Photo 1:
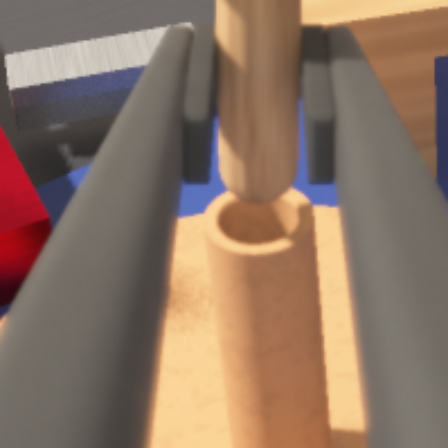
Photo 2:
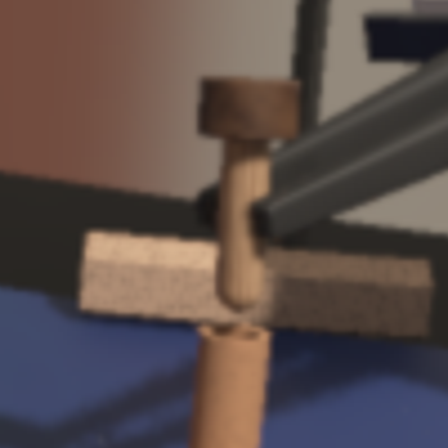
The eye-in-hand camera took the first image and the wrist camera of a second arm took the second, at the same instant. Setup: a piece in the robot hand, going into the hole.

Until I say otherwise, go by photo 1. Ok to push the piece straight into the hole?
No. Tilt the piece's upper end 4° left, pivoting on its tip. Shift the piece 0.6 mm away from the camera. Then slide it straight in.
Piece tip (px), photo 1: x=258, y=195
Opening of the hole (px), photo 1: x=258, y=217
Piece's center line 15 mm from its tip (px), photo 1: x=258, y=83
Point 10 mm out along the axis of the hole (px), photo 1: x=251, y=145
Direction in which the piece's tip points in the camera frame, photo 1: [0.00, 0.83, 0.56]
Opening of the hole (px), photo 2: x=234, y=332
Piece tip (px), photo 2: x=237, y=311
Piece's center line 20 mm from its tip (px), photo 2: x=243, y=201
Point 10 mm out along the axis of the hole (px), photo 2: x=240, y=278
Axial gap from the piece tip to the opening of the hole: 3.7 mm
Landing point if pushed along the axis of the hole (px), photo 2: x=236, y=331
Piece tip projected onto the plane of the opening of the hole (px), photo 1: x=261, y=220

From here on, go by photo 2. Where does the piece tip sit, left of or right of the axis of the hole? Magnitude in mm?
0.2 mm right

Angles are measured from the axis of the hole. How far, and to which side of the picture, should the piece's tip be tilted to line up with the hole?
3° to the left

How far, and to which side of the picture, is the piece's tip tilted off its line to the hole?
3° to the right
